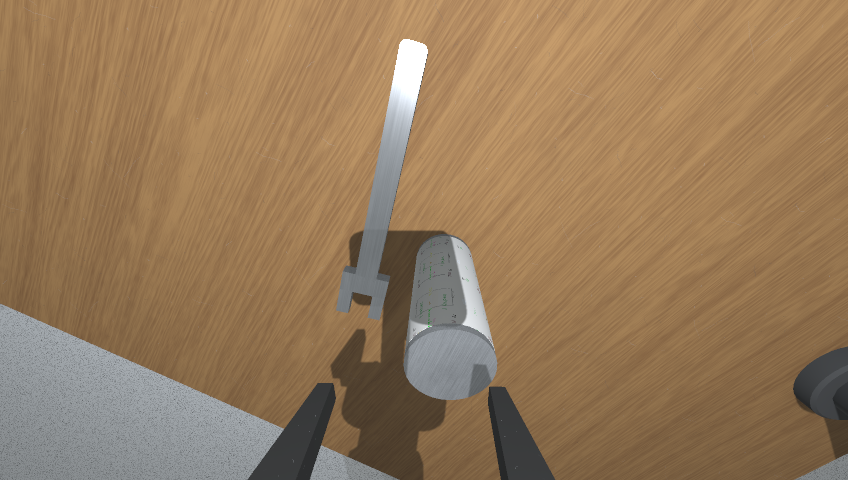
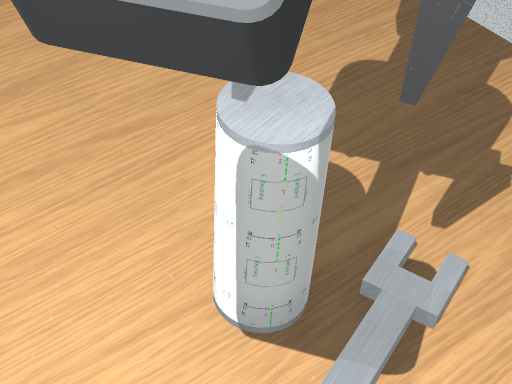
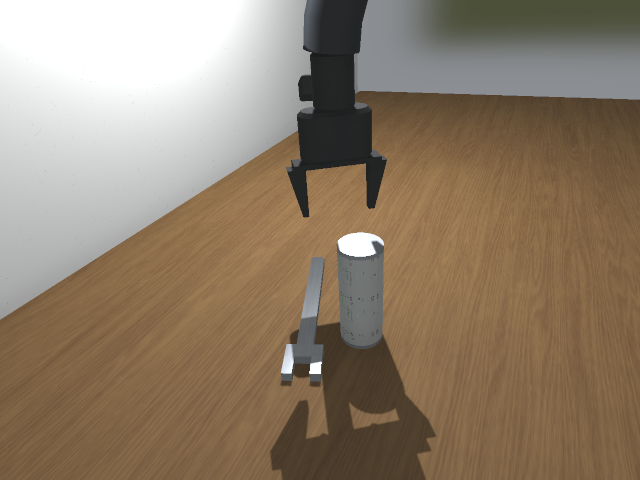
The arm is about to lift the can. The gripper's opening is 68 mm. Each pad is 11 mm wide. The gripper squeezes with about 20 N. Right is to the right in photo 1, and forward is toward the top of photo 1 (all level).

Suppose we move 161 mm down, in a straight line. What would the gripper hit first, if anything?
The can

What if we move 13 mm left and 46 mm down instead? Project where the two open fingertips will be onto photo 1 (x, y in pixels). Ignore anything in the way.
[337, 322] and [453, 324]

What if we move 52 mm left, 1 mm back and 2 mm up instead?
[217, 392] and [369, 395]

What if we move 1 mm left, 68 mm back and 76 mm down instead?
[373, 370] and [463, 372]

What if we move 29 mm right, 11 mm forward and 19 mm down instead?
[403, 342] and [545, 344]
